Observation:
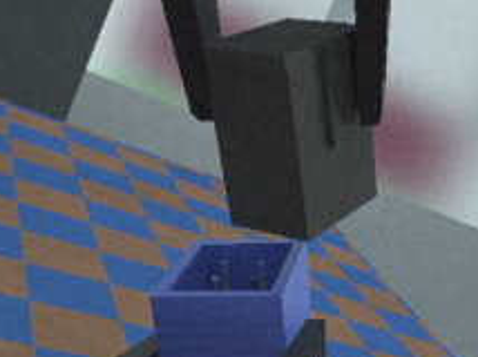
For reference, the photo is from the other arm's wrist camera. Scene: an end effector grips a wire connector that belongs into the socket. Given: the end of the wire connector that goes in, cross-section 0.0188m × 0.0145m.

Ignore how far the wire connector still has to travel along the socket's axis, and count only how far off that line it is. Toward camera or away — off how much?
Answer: 2.1 mm away from the camera.
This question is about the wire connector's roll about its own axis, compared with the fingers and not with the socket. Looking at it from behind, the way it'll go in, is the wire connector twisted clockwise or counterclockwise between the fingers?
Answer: clockwise
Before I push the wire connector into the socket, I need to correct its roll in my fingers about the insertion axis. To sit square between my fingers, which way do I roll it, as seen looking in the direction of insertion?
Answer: Counterclockwise
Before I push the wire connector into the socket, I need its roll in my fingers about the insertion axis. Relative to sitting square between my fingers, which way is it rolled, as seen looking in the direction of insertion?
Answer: Clockwise
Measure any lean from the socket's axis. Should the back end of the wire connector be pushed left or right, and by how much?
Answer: Right, 2.9°
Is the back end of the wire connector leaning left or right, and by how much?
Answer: Left, 2.9°
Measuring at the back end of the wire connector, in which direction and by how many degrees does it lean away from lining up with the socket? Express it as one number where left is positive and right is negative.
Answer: +2.9°
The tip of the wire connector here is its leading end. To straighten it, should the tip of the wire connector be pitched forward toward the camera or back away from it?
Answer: The tip should be pitched forward toward the camera.
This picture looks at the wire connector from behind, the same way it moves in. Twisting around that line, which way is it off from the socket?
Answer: Clockwise.
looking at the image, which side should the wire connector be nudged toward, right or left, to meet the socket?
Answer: left
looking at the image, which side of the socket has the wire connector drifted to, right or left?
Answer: right
